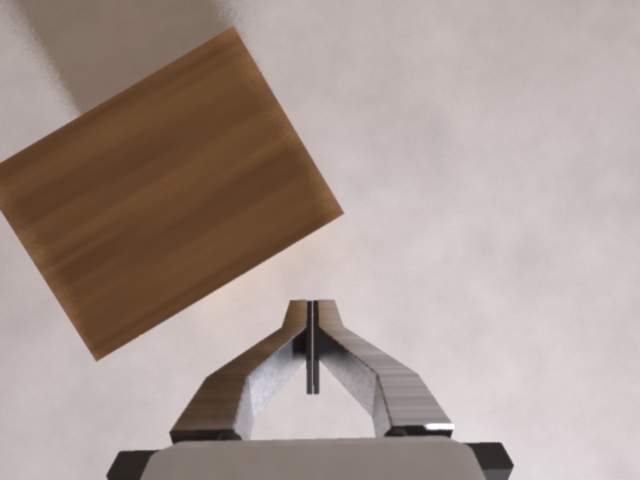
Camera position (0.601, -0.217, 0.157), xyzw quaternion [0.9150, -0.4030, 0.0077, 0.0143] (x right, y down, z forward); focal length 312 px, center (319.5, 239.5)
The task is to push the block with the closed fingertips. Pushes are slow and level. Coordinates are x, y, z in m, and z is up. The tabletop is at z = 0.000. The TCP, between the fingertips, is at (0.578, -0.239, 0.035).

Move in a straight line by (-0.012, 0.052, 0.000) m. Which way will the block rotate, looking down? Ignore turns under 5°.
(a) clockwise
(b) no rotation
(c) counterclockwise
a

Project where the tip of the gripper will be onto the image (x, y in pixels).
(193, 248)

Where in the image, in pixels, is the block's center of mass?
(208, 206)

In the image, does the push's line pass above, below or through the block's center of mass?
Below it

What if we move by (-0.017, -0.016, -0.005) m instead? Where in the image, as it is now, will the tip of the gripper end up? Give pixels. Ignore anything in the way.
(312, 369)

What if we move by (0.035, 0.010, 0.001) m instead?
(354, 232)

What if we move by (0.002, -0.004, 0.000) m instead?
(323, 319)
